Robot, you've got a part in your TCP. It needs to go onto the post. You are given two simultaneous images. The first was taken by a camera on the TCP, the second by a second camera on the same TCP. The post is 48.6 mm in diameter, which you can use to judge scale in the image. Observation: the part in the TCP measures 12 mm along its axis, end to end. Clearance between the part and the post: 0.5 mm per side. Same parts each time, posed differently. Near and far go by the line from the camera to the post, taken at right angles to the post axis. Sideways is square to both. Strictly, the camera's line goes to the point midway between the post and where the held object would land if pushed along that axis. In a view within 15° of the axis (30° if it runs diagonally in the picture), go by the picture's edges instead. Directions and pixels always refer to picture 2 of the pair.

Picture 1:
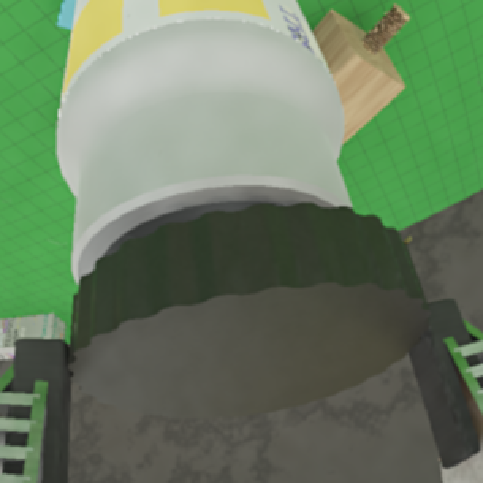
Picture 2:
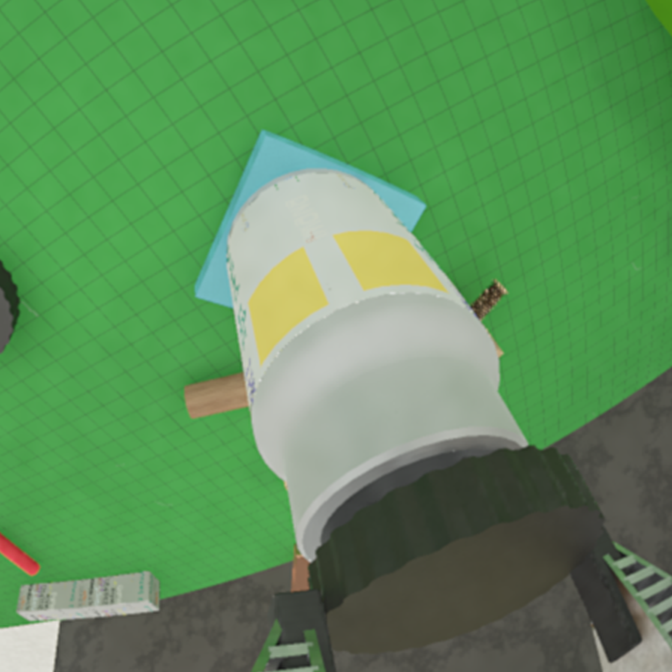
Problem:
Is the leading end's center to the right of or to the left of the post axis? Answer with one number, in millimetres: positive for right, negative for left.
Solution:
3.3
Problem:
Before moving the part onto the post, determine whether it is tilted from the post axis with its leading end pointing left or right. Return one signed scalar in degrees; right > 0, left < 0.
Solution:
0
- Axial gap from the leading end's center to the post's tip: 6.7 mm

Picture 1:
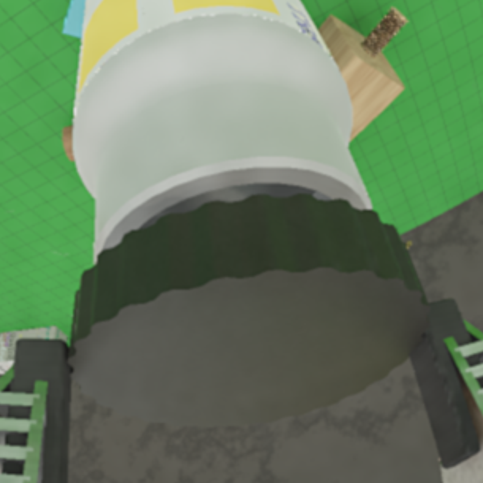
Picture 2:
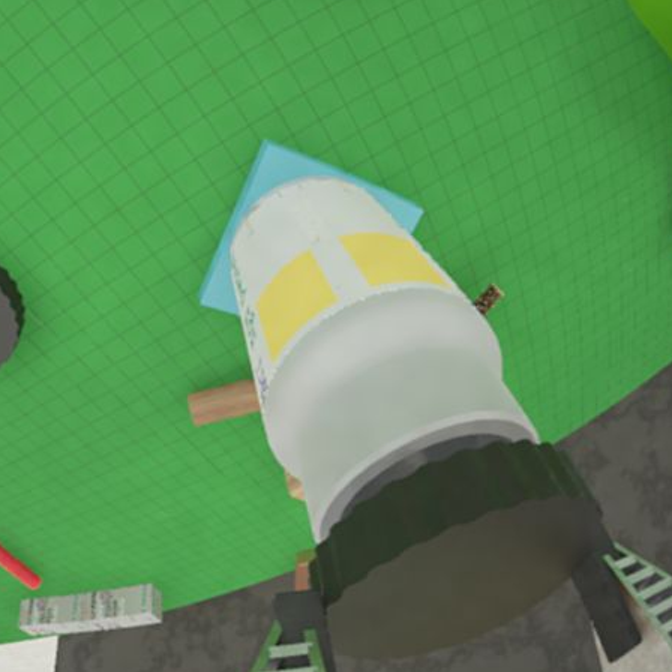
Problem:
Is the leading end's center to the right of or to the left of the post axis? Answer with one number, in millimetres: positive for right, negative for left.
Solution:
-0.2
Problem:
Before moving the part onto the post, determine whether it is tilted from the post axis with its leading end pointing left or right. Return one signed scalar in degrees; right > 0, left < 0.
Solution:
1
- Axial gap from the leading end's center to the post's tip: 9.1 mm

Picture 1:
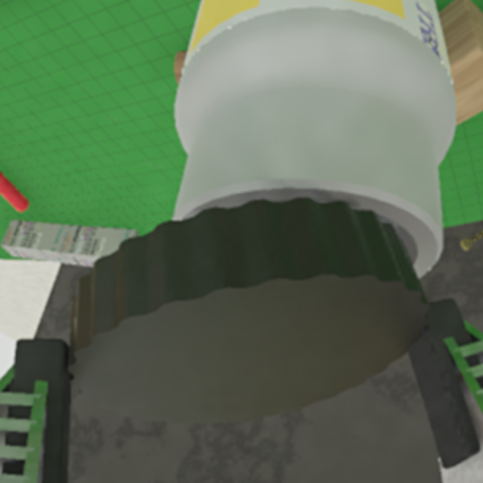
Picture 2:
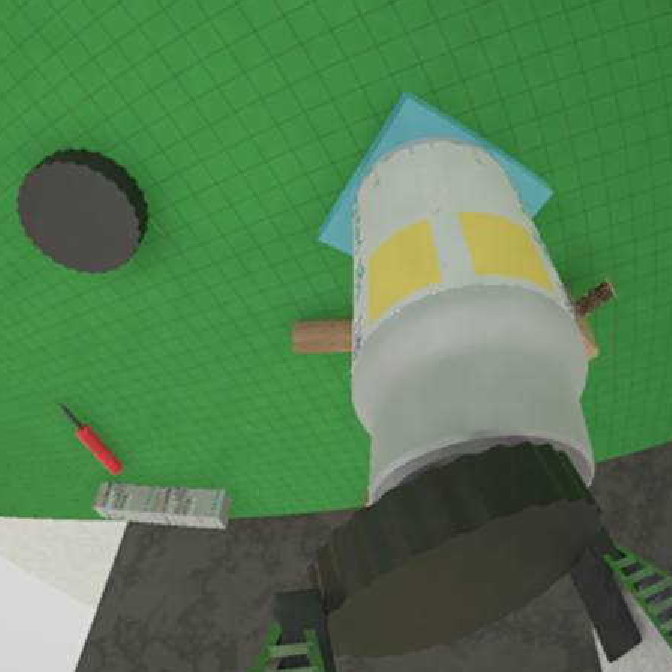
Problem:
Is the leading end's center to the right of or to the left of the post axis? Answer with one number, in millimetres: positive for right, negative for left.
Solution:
-7.3
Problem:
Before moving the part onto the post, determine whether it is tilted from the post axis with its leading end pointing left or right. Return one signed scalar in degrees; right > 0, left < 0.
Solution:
-20
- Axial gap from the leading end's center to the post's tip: 11.5 mm

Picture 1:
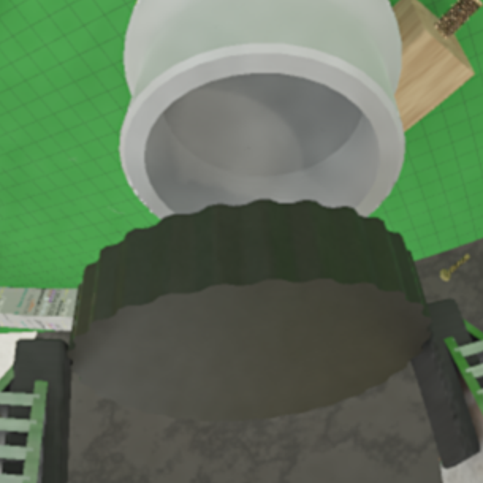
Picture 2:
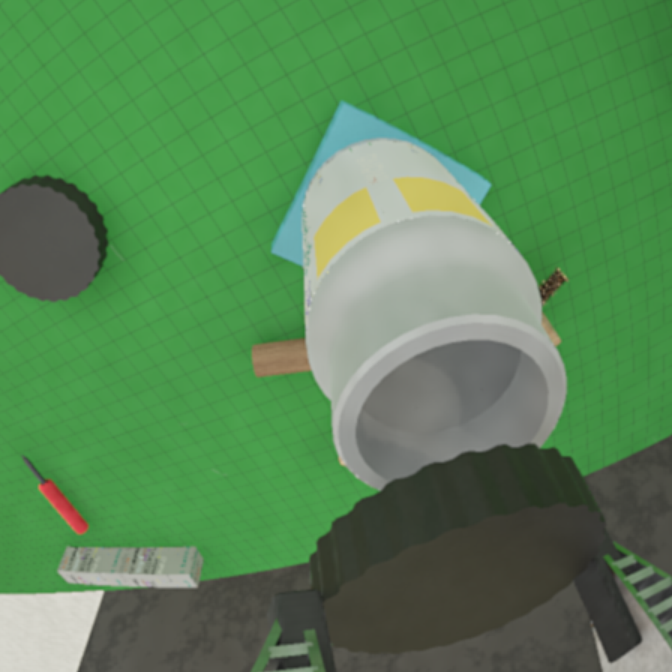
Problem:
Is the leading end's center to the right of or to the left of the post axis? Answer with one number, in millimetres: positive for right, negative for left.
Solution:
-5.6
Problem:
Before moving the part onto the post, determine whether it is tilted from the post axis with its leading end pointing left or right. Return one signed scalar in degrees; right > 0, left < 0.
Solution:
-6
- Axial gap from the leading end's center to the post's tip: 18.8 mm
